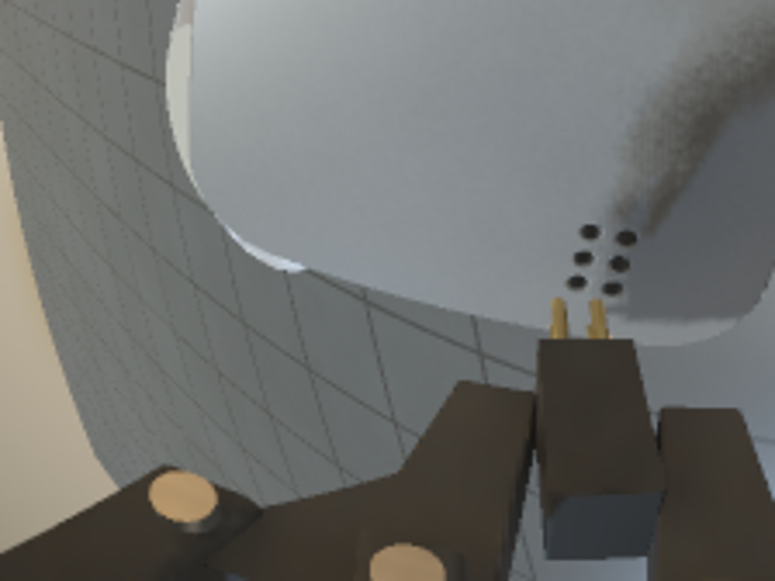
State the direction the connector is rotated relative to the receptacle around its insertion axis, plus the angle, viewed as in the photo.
counterclockwise, 7°
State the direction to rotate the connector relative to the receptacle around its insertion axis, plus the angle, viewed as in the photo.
clockwise, 7°
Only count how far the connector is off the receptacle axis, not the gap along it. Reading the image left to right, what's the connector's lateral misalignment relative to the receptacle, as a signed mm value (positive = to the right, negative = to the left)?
-2.2 mm
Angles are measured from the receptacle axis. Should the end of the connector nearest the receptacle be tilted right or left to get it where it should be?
right
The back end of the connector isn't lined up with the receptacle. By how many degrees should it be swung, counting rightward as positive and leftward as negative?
-7°
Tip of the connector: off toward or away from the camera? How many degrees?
Toward, 2°
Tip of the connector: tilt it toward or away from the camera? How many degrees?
Away, 2°
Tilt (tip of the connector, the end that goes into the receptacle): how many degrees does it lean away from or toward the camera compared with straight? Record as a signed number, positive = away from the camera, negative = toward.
-2°
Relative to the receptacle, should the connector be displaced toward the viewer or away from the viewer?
Toward the viewer
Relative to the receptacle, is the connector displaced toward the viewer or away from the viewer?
Away from the viewer
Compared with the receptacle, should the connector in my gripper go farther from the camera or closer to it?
It should go closer to the camera.
